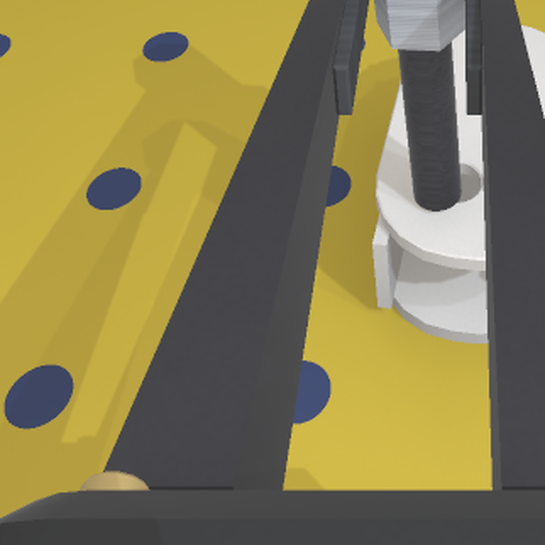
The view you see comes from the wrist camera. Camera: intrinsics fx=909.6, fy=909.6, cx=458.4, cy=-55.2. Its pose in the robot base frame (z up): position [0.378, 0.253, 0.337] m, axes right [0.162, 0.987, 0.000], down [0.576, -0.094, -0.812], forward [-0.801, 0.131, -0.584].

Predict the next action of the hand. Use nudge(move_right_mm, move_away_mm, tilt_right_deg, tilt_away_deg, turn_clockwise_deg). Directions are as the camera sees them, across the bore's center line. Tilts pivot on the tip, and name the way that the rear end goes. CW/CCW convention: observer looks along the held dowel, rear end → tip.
nudge(3.9, 3.9, 3, -2, 0)

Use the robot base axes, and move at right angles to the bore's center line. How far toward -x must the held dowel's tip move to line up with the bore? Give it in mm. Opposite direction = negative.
3.3

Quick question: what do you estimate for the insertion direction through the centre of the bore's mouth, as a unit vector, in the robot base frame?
[0.00, 0.00, -1.00]

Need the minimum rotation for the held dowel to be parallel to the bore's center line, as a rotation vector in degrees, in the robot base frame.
[-2, 3, 0]

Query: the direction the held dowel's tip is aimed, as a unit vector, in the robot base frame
[0.05, 0.04, -1.00]

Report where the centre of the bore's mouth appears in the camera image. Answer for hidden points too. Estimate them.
(455, 180)

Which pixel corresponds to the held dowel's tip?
(437, 192)

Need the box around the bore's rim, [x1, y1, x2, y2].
[430, 161, 481, 201]

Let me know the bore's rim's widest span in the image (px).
50 px

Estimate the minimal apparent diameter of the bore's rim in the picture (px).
40 px

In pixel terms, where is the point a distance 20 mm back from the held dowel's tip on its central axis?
(431, 123)

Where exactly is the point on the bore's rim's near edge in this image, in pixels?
(456, 201)

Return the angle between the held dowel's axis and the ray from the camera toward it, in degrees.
42°

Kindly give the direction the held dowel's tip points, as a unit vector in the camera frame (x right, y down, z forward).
[0.05, 0.83, 0.55]

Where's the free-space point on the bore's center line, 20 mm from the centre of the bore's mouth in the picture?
(455, 115)

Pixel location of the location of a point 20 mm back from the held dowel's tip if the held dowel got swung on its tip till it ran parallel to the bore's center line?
(436, 126)

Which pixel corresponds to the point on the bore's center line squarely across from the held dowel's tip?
(455, 177)

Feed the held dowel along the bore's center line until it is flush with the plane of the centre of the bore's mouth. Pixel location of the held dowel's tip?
(437, 195)
